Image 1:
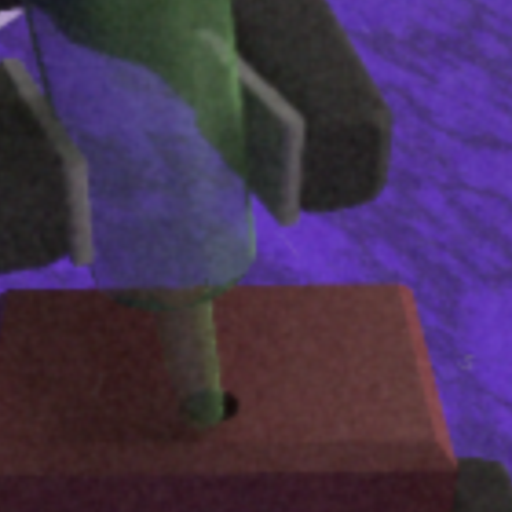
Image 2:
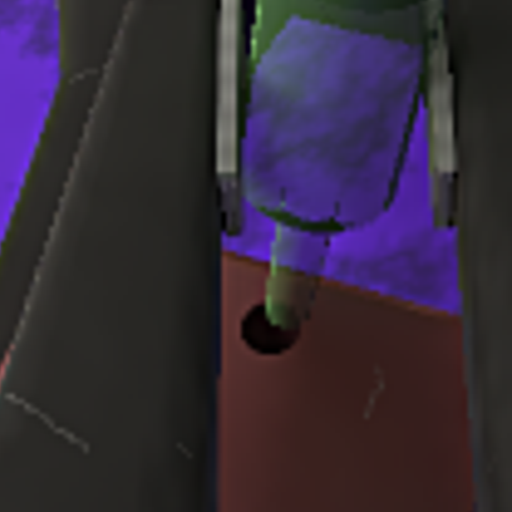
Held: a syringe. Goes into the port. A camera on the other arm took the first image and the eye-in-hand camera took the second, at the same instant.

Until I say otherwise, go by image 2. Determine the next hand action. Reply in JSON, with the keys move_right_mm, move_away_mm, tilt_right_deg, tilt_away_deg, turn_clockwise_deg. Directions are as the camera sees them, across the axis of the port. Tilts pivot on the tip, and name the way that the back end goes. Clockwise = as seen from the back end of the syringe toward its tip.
{"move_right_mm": -1.4, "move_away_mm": -1.1, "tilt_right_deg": -10, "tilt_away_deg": -7, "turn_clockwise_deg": 0}
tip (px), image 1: (201, 412)
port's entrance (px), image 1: (211, 405)
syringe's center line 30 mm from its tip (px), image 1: (139, 73)
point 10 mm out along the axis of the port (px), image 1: (210, 298)
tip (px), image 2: (287, 310)
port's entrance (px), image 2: (270, 328)
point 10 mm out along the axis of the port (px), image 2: (263, 259)
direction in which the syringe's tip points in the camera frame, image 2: [-0.13, 0.70, 0.70]
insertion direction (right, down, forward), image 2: [0.04, 0.61, 0.79]
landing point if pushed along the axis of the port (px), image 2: (287, 313)
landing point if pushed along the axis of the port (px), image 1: (201, 418)
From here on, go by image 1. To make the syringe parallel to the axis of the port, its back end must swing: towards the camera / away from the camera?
away
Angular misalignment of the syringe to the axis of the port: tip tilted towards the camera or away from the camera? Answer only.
away
